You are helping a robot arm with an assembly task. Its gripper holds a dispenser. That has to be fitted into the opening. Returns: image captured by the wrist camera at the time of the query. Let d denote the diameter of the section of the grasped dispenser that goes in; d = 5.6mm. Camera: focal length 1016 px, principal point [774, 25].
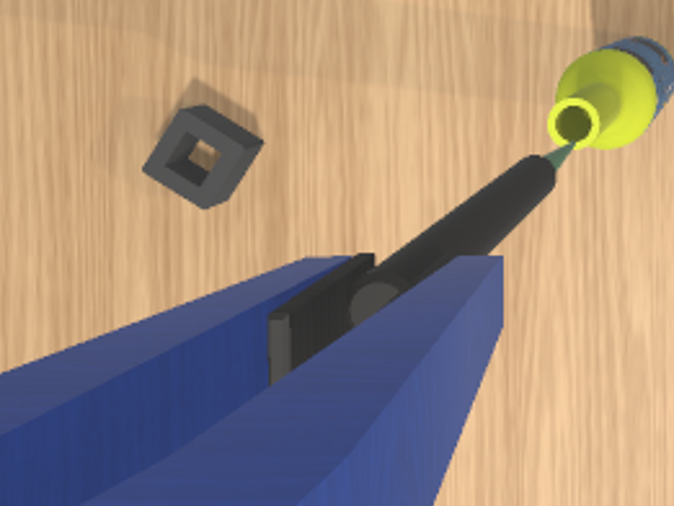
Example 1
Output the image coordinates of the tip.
[573, 143]

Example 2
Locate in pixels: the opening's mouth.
[573, 123]

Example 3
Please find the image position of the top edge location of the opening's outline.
[573, 105]

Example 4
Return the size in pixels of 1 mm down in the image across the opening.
3.9

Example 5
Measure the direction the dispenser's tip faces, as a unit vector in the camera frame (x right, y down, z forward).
[-0.02, -0.04, 1.00]

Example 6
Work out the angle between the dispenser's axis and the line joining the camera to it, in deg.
13°

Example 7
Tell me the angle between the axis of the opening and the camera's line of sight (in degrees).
13°

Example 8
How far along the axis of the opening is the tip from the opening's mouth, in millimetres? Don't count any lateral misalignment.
Hard to tell when looking along the axis: probably 20 to 48 mm. A look from the side would help.

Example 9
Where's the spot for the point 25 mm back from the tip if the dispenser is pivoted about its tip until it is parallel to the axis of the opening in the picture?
[551, 162]

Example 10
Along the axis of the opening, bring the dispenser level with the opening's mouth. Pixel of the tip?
[594, 125]

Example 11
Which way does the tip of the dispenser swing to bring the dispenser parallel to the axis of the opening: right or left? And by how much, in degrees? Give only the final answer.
0°
